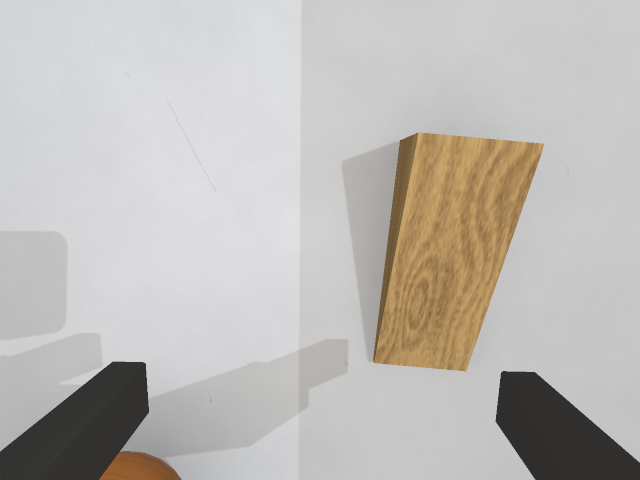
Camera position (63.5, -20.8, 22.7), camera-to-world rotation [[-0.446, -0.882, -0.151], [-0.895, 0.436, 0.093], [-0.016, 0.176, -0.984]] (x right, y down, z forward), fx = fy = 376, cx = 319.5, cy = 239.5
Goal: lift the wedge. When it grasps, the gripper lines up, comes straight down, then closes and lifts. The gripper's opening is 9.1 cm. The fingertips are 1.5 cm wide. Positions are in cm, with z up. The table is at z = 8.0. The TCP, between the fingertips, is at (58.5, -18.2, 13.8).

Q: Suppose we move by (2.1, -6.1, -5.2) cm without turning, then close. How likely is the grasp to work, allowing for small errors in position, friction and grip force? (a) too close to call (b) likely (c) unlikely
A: b

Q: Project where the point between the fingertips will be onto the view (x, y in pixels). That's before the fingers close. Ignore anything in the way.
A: (445, 199)

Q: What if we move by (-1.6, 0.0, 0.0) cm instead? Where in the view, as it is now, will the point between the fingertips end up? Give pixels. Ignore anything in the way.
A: (348, 442)

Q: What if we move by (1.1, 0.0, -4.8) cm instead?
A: (310, 296)

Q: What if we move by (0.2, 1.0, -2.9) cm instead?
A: (294, 349)
